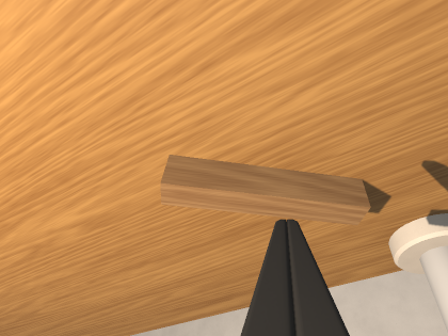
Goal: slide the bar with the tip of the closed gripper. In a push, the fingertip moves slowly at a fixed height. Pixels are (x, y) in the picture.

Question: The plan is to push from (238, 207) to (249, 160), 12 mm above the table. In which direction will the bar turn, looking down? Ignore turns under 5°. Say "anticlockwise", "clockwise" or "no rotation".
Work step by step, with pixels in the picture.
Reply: In the picture, it goes mostly up.
The center of mass is at (266, 191).
The push's line passes left of the center of mass.
Pushing up, left of the center of mass, turns it clockwise.
Answer: clockwise
